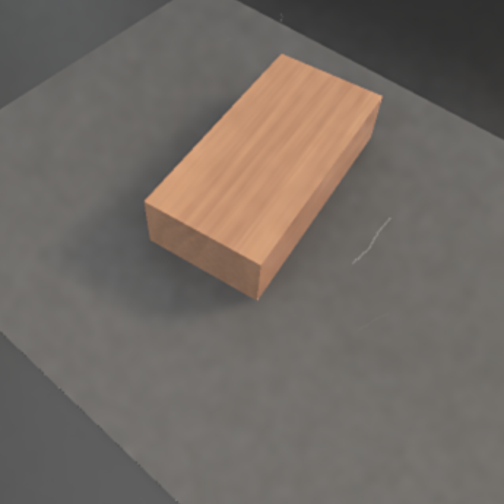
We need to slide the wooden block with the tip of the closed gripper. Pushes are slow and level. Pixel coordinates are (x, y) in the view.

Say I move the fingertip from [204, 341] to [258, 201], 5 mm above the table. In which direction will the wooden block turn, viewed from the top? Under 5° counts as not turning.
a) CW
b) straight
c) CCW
b
